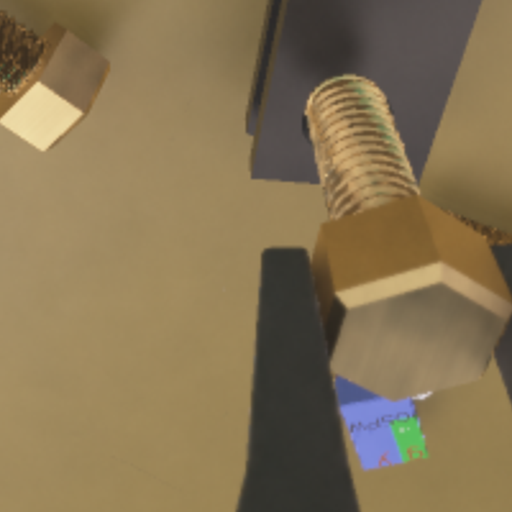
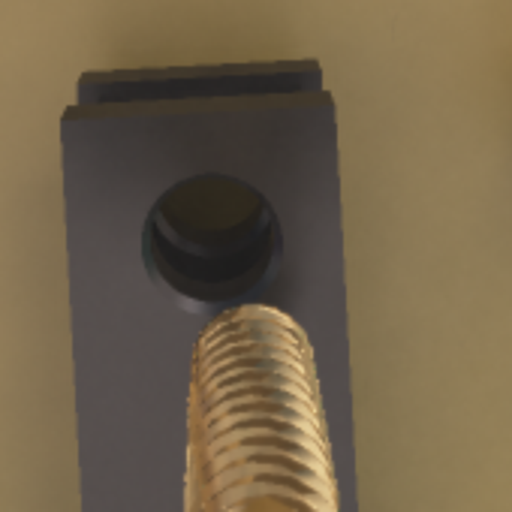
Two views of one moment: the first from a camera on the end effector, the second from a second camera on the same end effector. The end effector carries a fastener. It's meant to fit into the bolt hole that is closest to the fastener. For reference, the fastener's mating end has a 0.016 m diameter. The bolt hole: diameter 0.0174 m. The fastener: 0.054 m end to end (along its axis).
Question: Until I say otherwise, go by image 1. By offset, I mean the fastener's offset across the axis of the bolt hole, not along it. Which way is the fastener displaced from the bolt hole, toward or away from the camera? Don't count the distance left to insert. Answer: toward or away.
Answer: toward
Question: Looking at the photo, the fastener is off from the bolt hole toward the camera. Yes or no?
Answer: Yes
